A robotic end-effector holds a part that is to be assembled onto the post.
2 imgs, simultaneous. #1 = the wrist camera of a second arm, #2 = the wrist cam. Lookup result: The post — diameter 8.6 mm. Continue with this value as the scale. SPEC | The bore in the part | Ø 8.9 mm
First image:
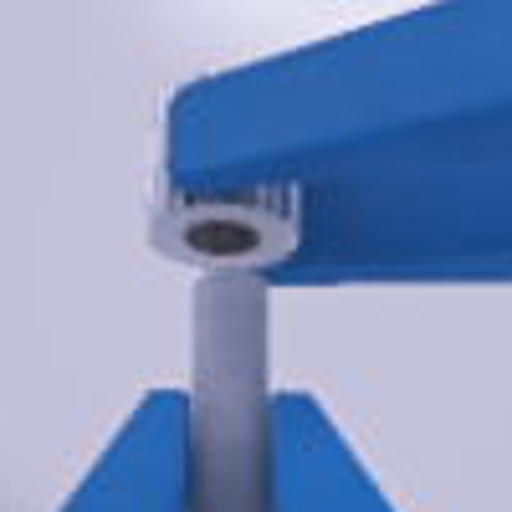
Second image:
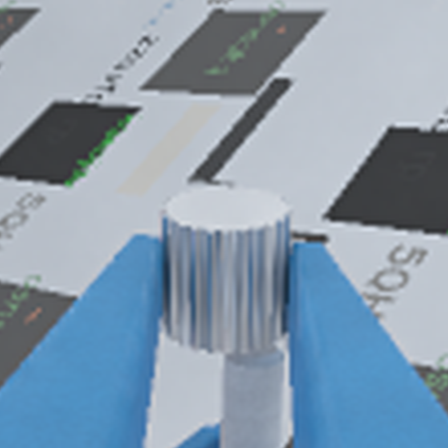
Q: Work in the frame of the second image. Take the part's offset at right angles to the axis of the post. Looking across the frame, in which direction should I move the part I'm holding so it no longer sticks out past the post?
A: To the right.
